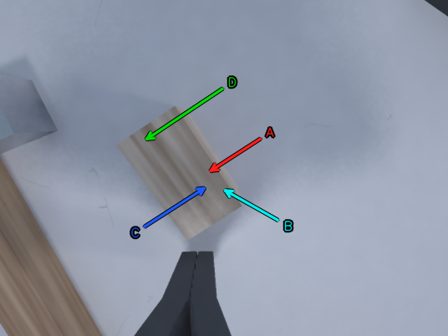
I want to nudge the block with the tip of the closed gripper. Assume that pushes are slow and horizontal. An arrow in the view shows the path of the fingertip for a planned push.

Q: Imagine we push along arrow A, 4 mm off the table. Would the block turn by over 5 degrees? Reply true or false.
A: true
